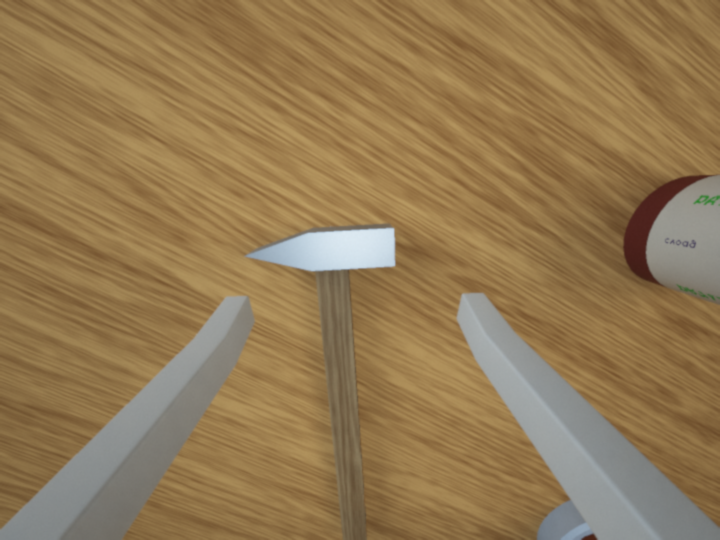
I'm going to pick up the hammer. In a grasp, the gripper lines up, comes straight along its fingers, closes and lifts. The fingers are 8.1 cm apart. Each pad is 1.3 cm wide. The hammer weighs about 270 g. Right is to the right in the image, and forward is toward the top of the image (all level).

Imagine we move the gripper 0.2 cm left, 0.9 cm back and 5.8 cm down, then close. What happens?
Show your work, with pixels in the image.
Open fingertips: (283, 283) and (420, 282)
Their height above the table: 1.4 cm
Way in: clear.
The fingers overlap it by 0.4 cm from their tips.
Width at the pads: 1.8 cm
Once gripped, the pads press on it head-on.
Weight: about 270 g
Center of mass: (337, 280)
The pads can hold that.
Answer: It's held firmly, and lifts cleanly.
